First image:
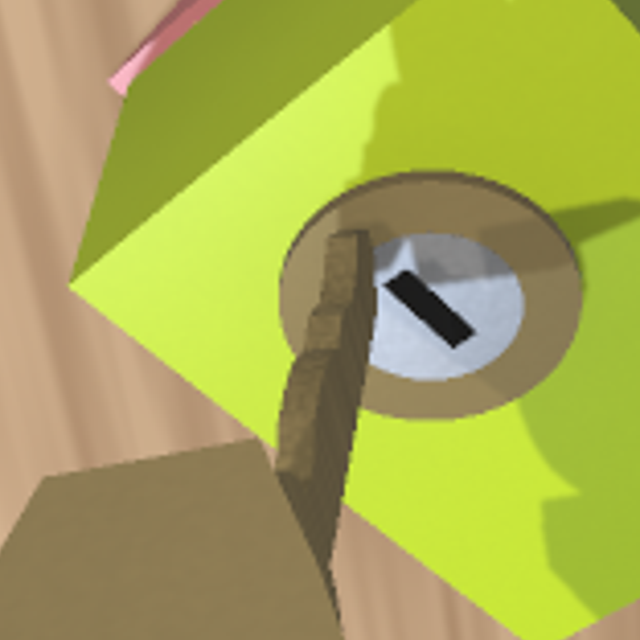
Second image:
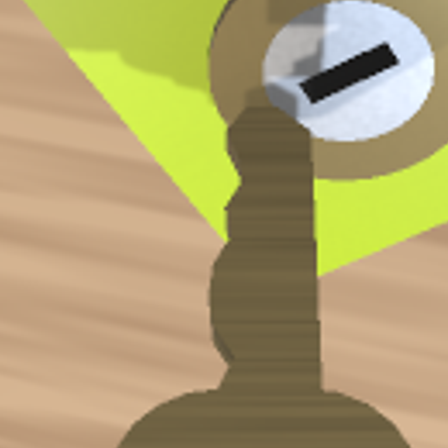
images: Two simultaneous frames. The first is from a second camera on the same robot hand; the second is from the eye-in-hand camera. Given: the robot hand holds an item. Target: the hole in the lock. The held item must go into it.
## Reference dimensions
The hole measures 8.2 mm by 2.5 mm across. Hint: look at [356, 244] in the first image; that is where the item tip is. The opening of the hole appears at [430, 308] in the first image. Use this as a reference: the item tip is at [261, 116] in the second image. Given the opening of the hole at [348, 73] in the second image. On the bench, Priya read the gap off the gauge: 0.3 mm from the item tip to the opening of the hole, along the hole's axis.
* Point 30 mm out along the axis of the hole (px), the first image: [435, 619]
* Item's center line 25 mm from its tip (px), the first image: [302, 495]
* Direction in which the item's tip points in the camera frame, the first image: [0.17, -0.64, 0.75]
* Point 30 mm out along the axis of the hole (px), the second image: [373, 345]
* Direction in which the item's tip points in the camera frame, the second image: [-0.01, -0.75, 0.66]
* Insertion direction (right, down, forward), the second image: [-0.01, -0.67, 0.74]
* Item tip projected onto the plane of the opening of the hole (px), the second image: [261, 114]
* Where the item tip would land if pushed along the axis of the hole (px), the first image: [356, 241]
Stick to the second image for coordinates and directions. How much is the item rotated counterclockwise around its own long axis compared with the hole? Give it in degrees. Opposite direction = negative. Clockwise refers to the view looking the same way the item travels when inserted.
-31
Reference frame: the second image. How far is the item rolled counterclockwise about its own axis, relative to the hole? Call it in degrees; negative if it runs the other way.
-31
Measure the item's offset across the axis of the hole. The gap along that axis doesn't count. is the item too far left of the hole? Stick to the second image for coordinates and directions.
yes
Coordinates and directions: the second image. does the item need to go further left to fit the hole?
no
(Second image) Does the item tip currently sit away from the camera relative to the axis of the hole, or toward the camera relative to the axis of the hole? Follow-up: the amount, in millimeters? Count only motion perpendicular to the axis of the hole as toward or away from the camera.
Away, 4 mm
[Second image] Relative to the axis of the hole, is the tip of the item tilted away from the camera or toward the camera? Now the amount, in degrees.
Toward, 6 deg
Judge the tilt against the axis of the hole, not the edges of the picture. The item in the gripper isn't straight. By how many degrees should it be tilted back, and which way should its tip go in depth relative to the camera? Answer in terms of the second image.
6°, tip away from the camera
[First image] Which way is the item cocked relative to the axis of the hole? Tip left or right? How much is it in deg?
Right, 6 deg
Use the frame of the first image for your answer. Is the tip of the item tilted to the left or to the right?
The tip is tilted to the right.
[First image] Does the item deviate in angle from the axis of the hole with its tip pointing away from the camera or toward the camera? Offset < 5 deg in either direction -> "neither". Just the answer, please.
neither
